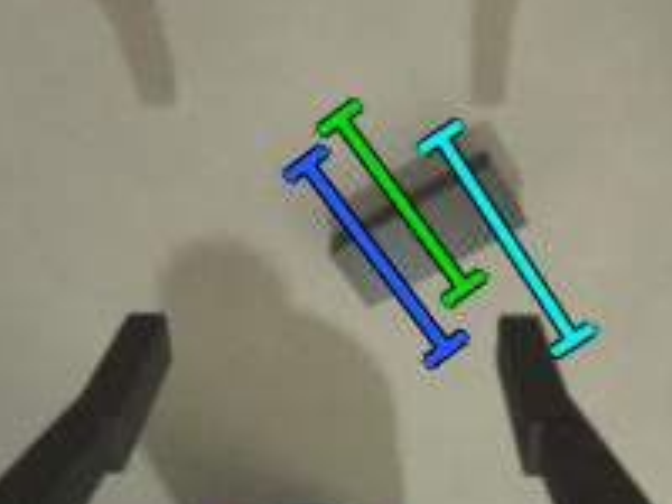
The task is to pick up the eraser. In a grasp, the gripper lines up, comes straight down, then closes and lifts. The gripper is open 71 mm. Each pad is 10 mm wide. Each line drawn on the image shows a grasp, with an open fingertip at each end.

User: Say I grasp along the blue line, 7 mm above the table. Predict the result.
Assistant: It's held firmly, and lifts cleanly.
